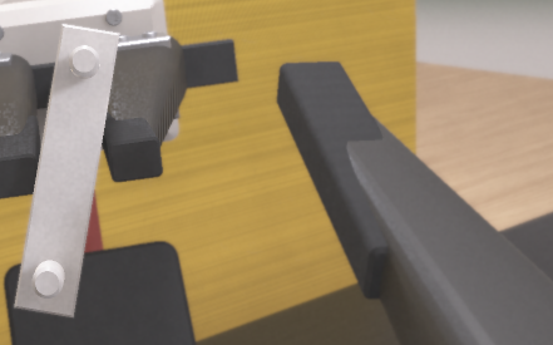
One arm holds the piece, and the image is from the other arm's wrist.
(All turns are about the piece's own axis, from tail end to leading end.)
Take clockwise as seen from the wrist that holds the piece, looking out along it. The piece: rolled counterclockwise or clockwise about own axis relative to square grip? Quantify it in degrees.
counterclockwise, 17.1 degrees

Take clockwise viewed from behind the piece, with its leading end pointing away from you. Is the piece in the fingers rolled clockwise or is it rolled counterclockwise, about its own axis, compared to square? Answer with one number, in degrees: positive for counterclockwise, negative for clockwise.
17.1

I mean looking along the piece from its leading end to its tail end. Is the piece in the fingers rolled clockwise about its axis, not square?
yes

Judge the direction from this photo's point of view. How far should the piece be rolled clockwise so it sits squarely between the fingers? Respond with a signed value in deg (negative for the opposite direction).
-17.1
